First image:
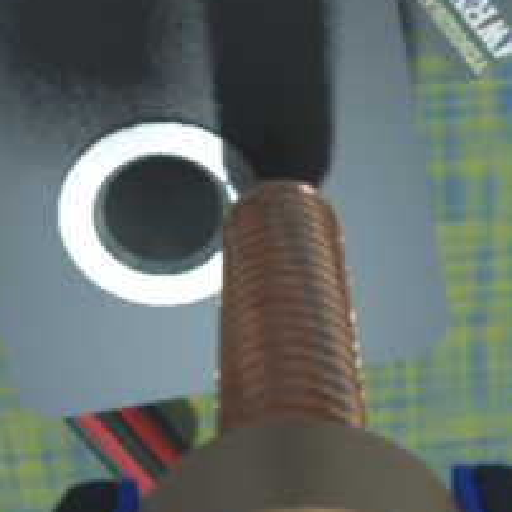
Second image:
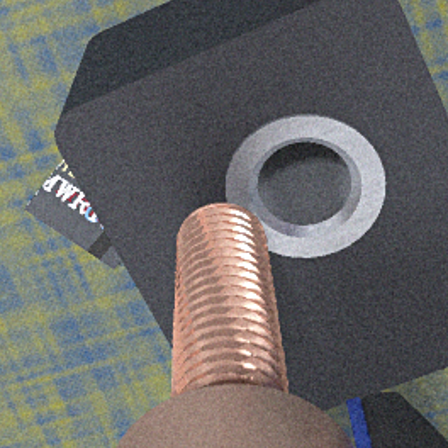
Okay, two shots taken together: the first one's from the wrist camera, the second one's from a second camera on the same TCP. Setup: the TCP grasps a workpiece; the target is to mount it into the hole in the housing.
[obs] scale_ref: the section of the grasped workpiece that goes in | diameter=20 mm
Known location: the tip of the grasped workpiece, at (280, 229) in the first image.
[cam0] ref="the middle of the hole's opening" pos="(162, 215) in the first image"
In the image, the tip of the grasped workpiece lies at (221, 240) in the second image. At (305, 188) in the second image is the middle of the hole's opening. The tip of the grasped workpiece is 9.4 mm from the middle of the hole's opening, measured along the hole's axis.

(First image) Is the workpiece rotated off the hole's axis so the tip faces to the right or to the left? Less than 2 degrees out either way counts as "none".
none
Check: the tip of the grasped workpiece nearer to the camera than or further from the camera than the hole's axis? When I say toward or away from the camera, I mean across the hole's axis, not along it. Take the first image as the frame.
Nearer
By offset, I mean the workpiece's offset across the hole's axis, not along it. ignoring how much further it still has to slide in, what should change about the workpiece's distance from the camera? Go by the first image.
make it farther
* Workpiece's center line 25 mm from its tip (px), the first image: (285, 321)
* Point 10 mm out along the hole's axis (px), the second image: (309, 211)
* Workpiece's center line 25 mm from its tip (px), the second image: (225, 310)
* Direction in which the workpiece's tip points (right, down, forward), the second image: [0.01, -0.32, 0.95]
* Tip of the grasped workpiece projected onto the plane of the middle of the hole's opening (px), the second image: (221, 218)
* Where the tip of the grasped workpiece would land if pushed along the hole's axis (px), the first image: (277, 199)
